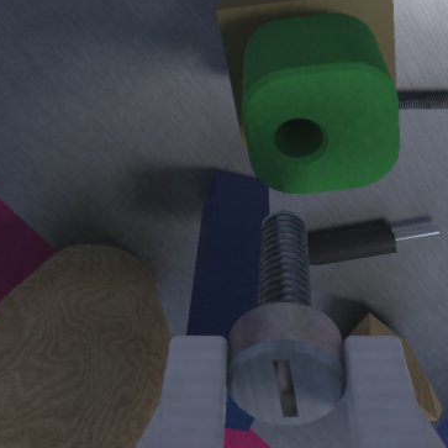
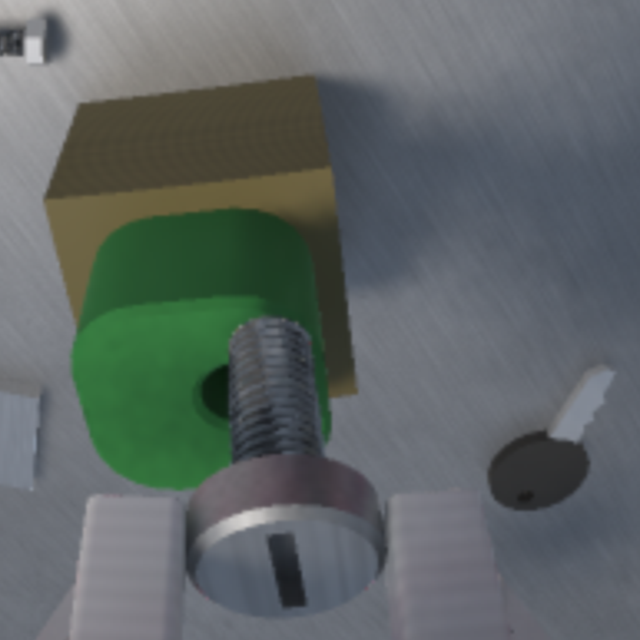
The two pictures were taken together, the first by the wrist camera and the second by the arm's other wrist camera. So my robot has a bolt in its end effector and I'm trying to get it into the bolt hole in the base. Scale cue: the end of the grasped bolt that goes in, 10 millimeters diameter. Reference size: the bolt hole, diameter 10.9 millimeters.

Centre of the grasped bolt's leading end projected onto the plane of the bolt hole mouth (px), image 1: (282, 196)
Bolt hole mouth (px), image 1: (298, 141)
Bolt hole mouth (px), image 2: (240, 397)
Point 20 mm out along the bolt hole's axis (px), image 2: (240, 503)
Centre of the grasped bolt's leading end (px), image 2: (268, 345)
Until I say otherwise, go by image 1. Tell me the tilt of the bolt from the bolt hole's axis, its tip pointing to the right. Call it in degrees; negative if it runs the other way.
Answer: +1.4
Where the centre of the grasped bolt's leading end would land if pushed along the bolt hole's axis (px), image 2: (267, 303)
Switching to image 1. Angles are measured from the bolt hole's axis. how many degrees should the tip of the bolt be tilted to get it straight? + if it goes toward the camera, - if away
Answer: +4.8°
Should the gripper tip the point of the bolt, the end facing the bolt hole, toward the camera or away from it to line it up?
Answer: Toward the camera
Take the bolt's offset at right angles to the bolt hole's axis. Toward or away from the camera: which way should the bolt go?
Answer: Toward the camera
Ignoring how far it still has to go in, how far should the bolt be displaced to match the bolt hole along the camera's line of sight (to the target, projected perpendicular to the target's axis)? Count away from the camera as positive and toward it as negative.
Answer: -15.6 mm
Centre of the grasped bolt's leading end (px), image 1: (283, 227)
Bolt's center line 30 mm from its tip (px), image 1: (285, 366)
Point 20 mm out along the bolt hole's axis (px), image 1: (306, 214)
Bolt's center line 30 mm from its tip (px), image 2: (285, 544)
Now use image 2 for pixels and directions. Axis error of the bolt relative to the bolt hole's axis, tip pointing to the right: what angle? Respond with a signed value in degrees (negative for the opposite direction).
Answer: -1.7
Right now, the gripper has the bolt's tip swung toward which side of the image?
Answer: Left
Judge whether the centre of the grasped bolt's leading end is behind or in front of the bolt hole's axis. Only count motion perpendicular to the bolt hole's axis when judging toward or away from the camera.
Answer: In front
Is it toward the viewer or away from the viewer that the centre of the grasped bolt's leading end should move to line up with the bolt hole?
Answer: Away
